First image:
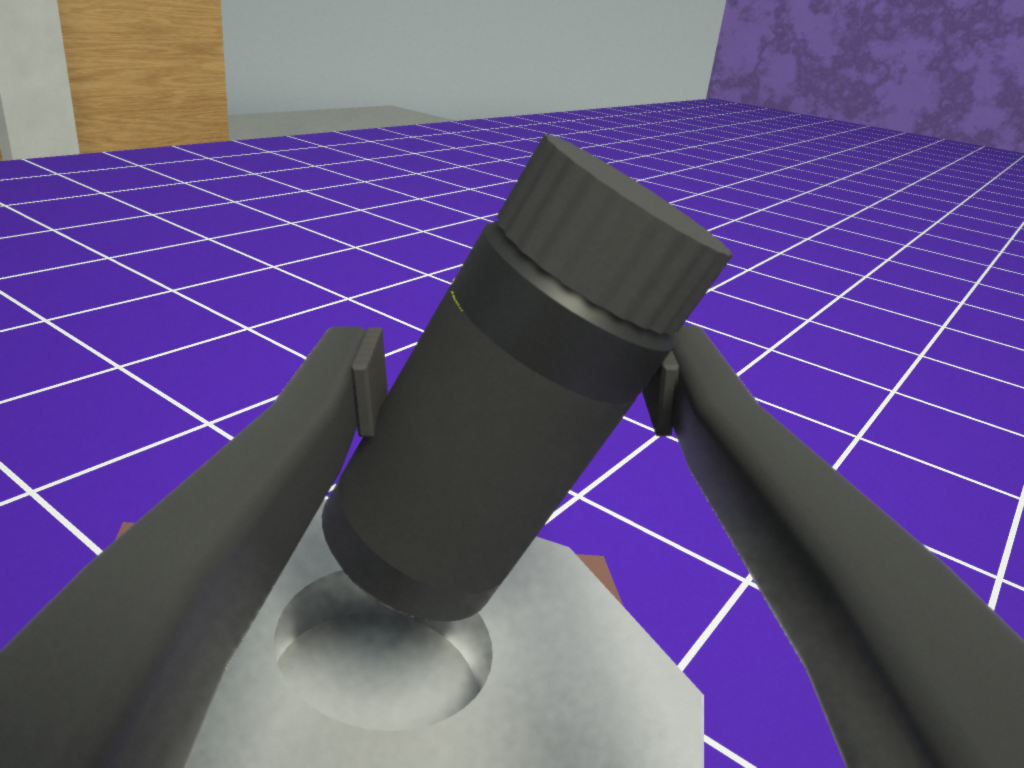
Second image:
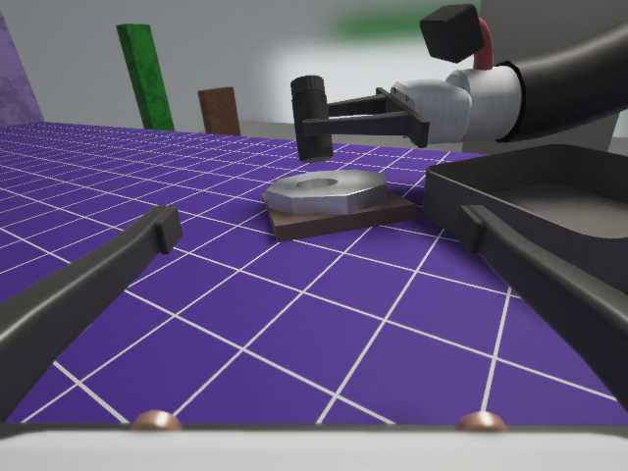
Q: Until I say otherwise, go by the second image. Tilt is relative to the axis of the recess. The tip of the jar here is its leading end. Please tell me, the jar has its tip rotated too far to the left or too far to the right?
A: Too far to the right.
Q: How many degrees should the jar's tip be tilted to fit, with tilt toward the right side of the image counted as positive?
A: -2°
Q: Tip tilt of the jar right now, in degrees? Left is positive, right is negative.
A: -2°
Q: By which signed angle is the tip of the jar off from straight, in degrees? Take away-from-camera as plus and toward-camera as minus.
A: -18°
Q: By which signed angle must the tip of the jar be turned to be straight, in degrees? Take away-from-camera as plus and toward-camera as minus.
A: +18°
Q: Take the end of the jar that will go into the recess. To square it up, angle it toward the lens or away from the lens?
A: Away from the lens
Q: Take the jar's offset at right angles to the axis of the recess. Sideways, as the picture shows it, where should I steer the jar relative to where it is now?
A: Further left
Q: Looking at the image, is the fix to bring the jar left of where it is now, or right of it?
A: The fix is to bring it left.
